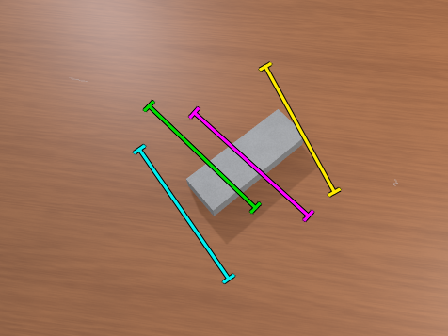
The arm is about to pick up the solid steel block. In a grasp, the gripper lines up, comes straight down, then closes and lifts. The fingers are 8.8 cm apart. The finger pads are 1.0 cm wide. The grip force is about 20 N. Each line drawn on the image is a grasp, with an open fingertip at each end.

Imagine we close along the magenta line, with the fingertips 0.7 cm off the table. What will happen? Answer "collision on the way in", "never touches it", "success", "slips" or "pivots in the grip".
success
